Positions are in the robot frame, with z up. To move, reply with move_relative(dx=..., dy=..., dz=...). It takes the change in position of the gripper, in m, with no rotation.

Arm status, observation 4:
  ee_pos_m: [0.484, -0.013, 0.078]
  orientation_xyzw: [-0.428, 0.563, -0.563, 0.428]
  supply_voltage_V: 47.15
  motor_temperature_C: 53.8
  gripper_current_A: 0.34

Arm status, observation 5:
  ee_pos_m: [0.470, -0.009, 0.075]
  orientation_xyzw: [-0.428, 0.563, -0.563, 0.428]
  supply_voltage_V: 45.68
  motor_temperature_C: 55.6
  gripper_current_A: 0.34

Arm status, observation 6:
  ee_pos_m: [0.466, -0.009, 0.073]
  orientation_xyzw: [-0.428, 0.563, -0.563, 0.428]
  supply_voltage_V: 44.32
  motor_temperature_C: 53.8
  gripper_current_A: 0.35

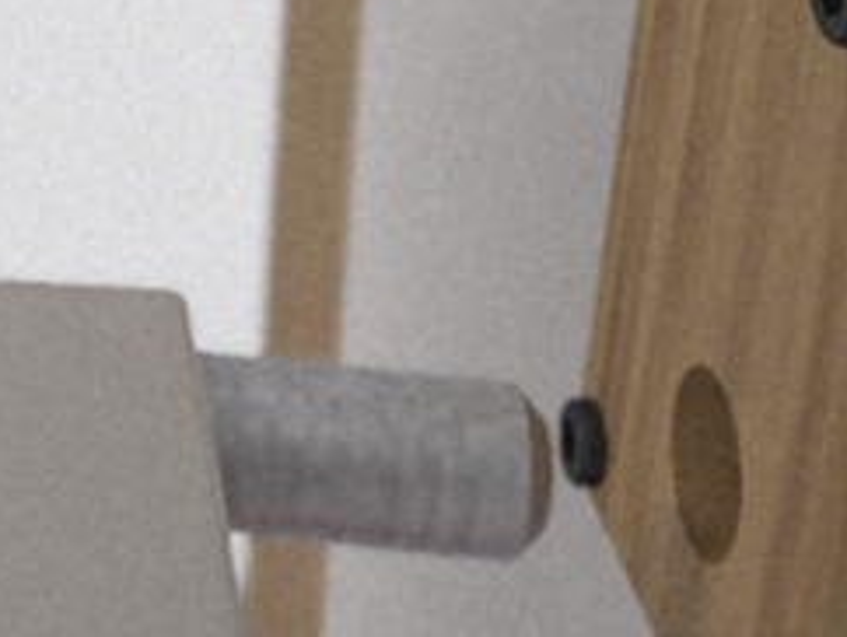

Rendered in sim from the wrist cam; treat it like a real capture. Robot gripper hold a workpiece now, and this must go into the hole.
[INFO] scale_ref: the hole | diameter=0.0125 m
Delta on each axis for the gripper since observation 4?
[-0.018, 0.004, -0.005]
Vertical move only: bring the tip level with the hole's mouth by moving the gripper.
move_relative(dx=0.000, dy=0.000, dz=-0.012)
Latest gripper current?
0.35 A
